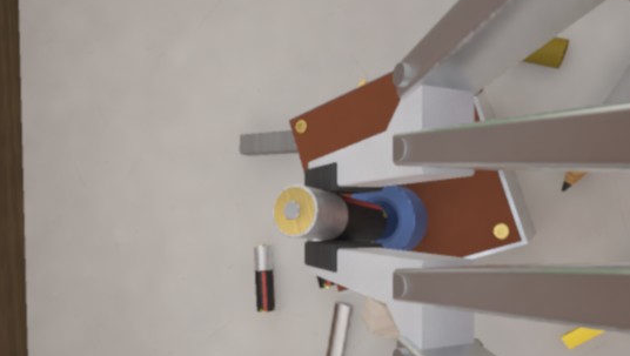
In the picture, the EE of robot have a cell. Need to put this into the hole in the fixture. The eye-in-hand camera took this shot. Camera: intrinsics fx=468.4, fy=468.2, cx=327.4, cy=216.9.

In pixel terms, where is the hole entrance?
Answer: [377, 220]

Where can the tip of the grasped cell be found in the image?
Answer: [369, 222]

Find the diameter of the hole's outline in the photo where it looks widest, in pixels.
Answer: 40

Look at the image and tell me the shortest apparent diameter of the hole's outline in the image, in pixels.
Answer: 37

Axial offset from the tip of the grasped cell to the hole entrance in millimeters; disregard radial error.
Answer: 7.0 mm

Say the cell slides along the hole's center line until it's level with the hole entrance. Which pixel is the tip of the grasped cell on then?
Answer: [375, 222]

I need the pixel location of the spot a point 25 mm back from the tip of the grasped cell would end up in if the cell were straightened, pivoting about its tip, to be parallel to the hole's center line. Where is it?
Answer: [340, 223]

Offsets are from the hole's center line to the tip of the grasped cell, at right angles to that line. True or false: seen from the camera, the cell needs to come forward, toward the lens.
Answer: True

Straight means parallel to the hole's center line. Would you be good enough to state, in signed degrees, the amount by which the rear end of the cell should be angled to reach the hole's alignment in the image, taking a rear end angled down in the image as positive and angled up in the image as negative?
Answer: +4°

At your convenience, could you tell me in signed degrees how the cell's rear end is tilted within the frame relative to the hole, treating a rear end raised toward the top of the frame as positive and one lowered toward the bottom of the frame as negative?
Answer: +4°

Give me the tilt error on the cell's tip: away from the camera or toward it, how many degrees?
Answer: Toward the camera, 3°
